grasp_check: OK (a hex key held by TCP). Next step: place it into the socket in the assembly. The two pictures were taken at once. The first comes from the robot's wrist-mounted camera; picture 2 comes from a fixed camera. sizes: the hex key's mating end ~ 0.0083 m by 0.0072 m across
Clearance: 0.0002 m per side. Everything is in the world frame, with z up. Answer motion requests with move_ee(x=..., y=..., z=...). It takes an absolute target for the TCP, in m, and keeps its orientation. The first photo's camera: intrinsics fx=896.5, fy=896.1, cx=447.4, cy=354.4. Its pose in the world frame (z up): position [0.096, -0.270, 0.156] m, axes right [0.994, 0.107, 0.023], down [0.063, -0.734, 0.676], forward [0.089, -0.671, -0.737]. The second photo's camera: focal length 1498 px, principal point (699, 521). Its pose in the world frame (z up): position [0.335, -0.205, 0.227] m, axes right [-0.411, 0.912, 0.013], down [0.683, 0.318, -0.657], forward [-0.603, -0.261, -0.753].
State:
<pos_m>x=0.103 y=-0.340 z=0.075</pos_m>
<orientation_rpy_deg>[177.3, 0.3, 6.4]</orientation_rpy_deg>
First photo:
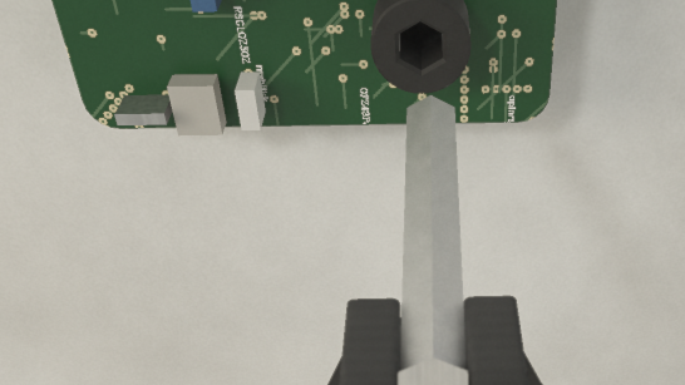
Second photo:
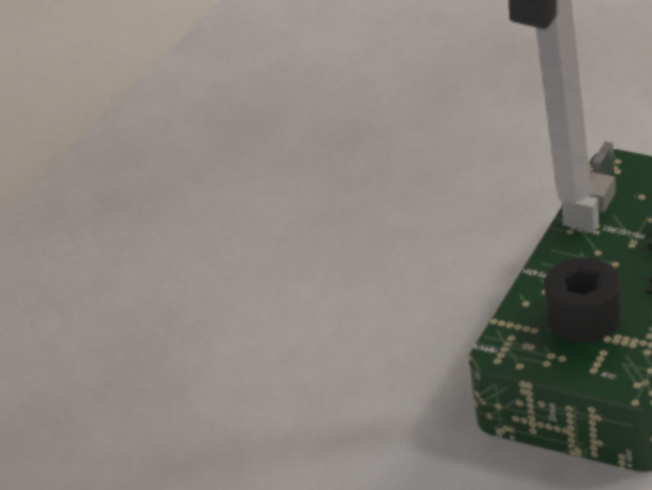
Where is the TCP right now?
x=0.103 y=-0.340 z=0.075

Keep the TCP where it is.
move_ee(x=0.103, y=-0.340, z=0.075)

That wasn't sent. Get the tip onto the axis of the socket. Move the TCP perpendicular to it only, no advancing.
move_ee(x=0.101, y=-0.340, z=0.075)
